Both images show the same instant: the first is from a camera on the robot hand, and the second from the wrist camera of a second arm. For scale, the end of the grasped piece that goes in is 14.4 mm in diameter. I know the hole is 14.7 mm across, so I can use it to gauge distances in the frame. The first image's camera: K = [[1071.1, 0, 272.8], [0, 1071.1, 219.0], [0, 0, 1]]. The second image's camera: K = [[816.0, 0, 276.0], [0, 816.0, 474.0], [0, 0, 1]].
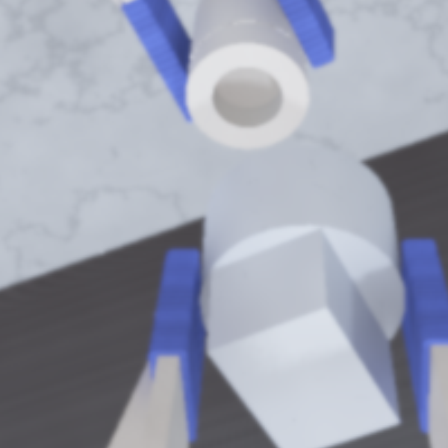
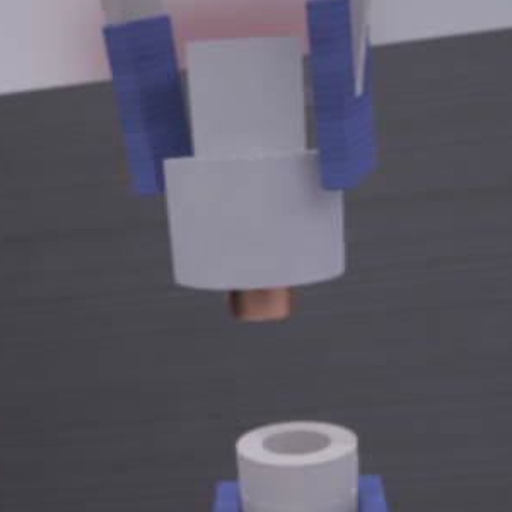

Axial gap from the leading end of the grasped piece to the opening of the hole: 2.53 cm
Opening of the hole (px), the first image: (247, 97)
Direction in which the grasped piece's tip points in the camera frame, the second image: [0.05, 0.92, 0.39]
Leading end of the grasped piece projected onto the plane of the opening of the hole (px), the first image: (294, 124)
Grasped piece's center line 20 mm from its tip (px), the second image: (256, 212)
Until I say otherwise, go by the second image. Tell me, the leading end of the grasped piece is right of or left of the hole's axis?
Left
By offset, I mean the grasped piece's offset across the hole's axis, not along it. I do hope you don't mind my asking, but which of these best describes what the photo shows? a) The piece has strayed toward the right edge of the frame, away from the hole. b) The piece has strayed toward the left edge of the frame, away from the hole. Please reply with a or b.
b
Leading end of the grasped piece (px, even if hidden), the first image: (297, 196)
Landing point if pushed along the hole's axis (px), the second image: (269, 427)
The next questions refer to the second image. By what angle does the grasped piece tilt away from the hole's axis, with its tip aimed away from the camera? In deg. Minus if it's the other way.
0.0
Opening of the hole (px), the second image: (296, 442)
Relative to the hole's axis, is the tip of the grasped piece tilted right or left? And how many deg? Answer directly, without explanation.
0.0 degrees
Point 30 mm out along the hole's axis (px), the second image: (289, 297)
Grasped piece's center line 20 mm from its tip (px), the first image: (300, 265)
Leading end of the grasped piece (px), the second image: (262, 312)
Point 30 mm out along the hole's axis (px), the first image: (245, 183)
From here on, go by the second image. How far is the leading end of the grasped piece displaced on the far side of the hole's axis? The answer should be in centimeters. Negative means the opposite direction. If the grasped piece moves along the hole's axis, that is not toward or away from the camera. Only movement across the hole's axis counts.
1.02
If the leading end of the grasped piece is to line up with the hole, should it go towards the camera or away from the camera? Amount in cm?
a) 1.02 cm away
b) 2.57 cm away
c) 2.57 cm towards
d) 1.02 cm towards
d
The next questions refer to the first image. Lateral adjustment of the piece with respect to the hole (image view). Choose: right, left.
Left
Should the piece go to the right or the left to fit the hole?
It should go to the left.
